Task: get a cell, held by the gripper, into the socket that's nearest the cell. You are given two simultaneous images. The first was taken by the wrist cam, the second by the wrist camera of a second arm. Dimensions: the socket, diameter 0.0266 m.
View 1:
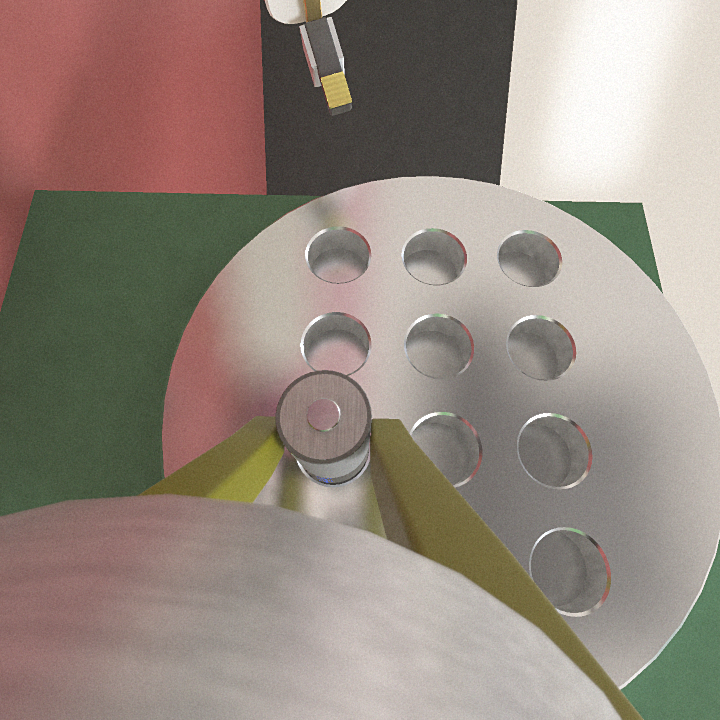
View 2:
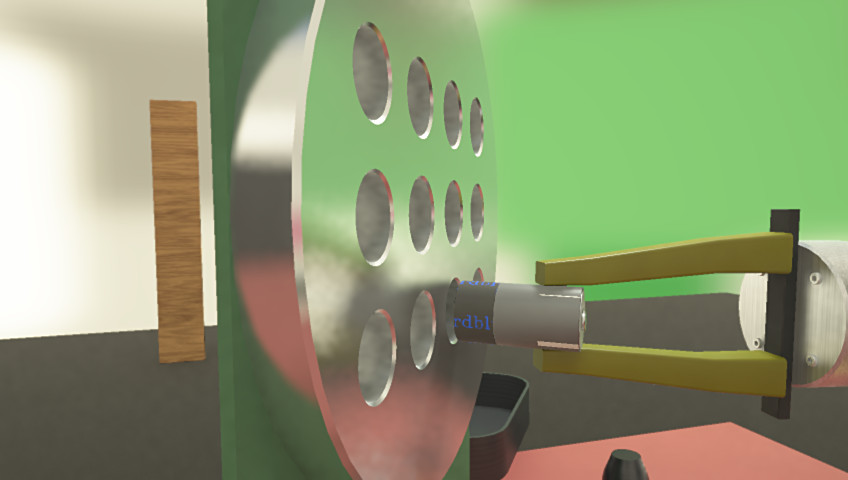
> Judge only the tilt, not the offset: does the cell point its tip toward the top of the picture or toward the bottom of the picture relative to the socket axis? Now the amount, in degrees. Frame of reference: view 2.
up, 1°
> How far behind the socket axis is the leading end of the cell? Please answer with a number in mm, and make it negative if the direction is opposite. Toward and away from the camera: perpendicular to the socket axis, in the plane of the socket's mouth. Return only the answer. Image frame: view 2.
0.0
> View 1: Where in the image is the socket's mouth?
(333, 447)
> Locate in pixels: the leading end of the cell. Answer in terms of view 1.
(333, 446)
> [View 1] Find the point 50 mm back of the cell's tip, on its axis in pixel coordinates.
(323, 415)
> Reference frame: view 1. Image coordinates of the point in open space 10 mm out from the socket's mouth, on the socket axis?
(332, 443)
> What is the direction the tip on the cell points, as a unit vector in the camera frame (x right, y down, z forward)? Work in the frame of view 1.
[0.00, 0.34, 0.94]
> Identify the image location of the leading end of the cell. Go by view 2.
(461, 310)
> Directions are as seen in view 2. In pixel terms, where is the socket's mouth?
(455, 310)
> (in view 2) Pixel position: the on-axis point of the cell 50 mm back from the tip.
(582, 319)
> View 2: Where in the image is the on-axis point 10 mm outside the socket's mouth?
(477, 311)
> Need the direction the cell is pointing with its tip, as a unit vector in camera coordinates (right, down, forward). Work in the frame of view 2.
[-0.94, -0.03, 0.34]
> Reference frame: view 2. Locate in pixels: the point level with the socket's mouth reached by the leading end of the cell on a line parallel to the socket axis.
(455, 310)
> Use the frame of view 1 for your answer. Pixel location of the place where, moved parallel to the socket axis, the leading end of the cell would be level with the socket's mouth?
(333, 447)
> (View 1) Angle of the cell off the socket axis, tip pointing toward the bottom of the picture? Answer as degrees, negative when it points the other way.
0
